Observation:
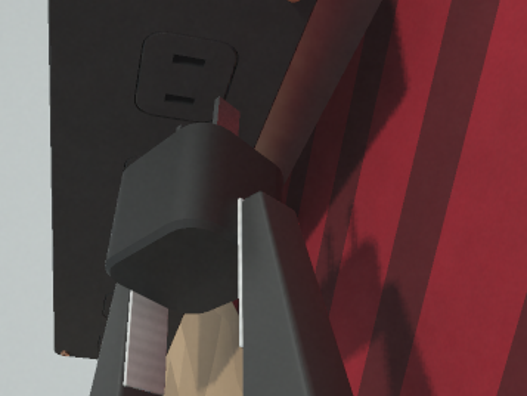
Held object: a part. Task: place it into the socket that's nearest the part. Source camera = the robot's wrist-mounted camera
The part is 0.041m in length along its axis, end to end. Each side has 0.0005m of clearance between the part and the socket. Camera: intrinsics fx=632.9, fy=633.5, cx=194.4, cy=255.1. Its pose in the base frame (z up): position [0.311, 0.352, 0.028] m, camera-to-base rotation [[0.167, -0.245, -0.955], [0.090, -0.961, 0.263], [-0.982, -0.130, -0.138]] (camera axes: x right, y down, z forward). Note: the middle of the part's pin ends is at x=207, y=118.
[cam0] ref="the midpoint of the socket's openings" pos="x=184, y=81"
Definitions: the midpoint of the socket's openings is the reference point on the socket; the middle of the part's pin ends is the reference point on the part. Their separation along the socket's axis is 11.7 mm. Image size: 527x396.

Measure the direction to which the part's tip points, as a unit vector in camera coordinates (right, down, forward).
[0.09, -0.84, 0.54]
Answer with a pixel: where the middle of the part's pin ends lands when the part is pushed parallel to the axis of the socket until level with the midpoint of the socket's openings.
x=209, y=80
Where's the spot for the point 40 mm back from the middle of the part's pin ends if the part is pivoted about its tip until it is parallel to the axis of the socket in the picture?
x=200, y=274
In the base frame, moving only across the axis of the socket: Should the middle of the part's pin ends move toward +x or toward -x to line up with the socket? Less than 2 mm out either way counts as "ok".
ok
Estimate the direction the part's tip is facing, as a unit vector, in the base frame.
[-0.29, 0.95, -0.05]
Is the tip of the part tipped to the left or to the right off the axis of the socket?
Right
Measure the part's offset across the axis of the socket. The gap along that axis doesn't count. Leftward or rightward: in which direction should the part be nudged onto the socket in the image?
Leftward
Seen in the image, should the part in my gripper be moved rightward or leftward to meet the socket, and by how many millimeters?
Leftward, 6.0 mm
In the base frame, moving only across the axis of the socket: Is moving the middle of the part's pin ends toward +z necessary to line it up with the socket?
Yes
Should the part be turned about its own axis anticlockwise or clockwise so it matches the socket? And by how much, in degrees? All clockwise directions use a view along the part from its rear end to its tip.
Anticlockwise, 31.8°
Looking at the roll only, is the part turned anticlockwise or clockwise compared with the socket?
Clockwise
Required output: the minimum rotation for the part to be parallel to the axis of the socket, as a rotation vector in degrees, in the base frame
[3, 1, -2]
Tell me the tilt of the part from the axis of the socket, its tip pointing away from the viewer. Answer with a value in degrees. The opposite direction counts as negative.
2.8
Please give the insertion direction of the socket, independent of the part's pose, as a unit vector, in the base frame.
[-0.25, 0.97, 0.00]
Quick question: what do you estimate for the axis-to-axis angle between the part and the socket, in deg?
3.8°
